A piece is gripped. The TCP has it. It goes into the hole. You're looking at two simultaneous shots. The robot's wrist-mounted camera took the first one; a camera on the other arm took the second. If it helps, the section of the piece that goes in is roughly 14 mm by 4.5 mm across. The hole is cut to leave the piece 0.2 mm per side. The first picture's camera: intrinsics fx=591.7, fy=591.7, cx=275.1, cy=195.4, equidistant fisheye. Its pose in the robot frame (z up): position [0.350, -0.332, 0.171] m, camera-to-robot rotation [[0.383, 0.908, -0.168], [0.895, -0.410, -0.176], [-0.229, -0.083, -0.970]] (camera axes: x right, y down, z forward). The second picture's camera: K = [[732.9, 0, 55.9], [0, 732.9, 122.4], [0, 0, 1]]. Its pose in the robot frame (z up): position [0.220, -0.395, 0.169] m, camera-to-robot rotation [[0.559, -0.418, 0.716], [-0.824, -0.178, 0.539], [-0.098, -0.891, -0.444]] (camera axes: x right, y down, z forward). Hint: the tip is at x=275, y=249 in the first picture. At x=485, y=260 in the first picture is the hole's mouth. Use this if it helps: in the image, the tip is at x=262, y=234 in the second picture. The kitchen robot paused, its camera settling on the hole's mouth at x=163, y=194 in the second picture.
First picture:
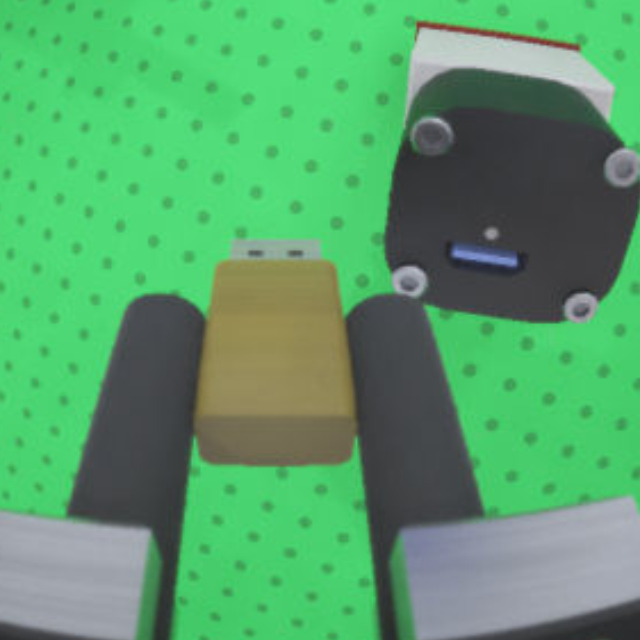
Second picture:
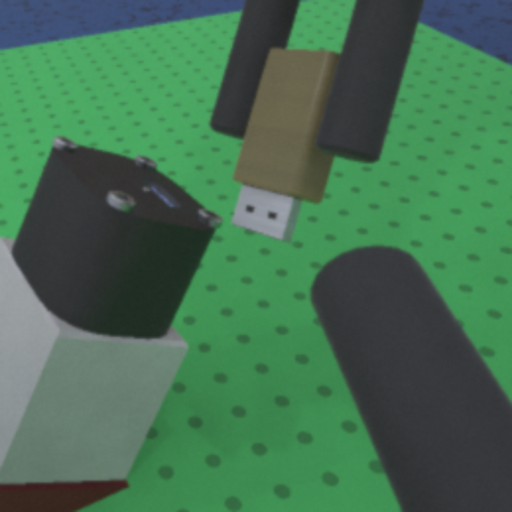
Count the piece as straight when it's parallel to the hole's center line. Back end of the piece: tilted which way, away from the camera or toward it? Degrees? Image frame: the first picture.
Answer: Away from the camera, 2°

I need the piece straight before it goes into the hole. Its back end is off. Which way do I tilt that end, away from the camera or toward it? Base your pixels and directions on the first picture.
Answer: Toward the camera.

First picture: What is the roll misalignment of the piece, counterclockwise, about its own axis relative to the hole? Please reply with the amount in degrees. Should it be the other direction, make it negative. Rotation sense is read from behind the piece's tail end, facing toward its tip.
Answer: 1

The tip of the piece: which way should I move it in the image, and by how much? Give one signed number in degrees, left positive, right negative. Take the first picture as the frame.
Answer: -17°

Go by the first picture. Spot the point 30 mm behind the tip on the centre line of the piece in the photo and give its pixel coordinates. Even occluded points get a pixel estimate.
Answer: x=275, y=388

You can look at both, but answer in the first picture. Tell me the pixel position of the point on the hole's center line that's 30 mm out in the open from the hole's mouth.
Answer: x=489, y=378

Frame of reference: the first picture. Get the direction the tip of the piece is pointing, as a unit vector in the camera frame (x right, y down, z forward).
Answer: [0.00, -0.49, 0.87]

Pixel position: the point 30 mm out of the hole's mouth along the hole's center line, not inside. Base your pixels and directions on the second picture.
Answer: x=212, y=83

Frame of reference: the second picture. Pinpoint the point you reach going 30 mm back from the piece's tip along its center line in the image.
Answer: x=302, y=94

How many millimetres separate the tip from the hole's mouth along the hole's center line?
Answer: 8.3 mm

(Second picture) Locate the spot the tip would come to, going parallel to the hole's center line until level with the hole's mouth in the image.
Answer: x=245, y=268

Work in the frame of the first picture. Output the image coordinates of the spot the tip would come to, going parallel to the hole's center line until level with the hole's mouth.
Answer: x=288, y=226
